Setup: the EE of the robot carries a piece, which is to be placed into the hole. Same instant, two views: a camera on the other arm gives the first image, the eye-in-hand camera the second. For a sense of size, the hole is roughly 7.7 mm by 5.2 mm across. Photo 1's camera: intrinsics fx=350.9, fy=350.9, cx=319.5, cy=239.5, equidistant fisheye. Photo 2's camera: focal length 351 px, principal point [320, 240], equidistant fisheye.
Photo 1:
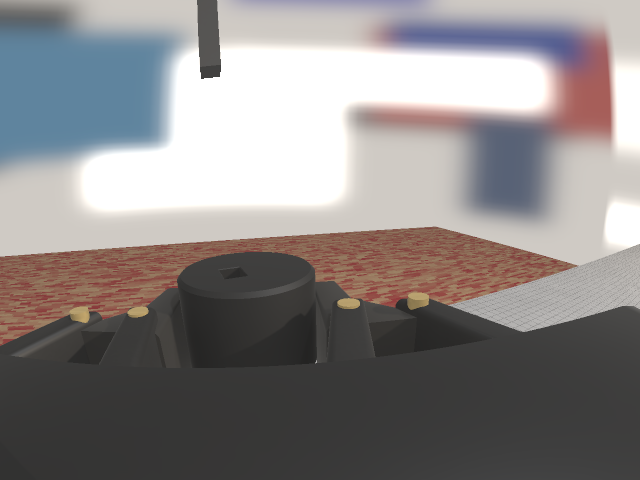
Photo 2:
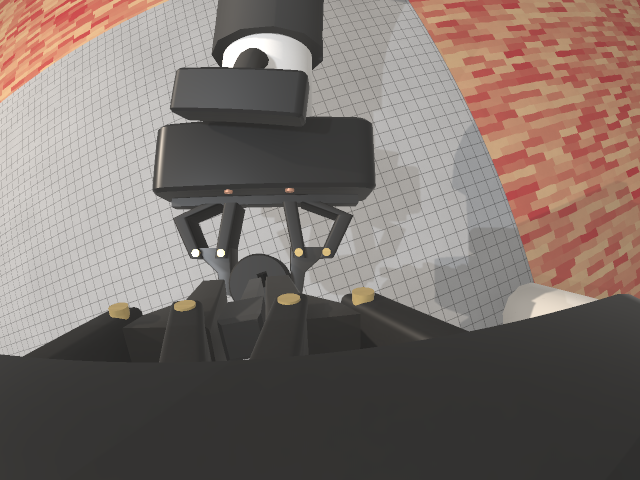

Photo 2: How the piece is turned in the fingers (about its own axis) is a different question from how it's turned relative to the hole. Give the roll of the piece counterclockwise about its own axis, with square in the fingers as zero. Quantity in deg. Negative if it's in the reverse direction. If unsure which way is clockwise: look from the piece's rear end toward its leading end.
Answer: 7

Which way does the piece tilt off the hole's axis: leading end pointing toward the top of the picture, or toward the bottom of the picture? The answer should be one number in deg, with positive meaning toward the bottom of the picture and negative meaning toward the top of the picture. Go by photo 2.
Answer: -8

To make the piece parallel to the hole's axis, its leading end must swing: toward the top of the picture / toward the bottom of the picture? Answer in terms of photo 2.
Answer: down

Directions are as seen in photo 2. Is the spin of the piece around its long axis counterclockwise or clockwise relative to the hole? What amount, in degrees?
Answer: clockwise, 9°

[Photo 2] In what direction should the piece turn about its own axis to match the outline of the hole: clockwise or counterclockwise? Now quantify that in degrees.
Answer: counterclockwise, 9°

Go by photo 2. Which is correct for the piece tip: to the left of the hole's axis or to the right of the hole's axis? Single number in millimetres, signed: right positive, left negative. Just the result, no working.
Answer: 3.6

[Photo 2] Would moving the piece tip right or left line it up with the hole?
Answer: left

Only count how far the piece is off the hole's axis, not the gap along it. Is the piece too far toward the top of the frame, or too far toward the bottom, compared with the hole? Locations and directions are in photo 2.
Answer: Too far toward the bottom

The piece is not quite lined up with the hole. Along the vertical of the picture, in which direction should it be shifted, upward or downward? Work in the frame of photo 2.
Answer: Upward
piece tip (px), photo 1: [210, 72]
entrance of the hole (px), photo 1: [232, 272]
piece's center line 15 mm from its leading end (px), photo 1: [207, 18]
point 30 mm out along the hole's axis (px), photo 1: [225, 141]
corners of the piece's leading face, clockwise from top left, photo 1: [199, 66], [221, 64], [220, 76], [200, 79]
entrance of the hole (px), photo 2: [263, 279]
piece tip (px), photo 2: [257, 287]
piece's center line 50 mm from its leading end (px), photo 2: [248, 320]
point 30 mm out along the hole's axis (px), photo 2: [254, 280]
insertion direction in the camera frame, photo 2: [-0.02, 0.09, 1.00]
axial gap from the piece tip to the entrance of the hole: 46.6 mm
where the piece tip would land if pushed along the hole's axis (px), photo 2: [270, 283]
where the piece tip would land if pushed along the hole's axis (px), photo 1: [218, 270]
